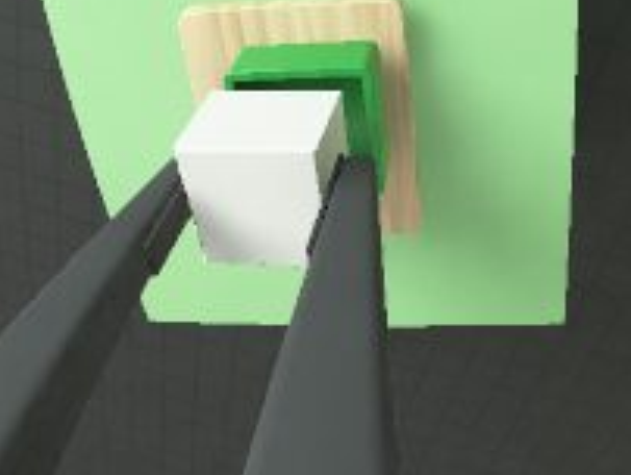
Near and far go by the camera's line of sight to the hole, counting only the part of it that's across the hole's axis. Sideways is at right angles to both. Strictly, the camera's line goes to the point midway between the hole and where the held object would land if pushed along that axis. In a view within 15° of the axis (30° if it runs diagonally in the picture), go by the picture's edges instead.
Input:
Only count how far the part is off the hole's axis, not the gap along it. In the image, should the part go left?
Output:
No
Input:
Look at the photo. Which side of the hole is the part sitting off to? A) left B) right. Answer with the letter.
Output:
A
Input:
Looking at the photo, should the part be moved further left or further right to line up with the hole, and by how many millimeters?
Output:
Further right, 4 mm
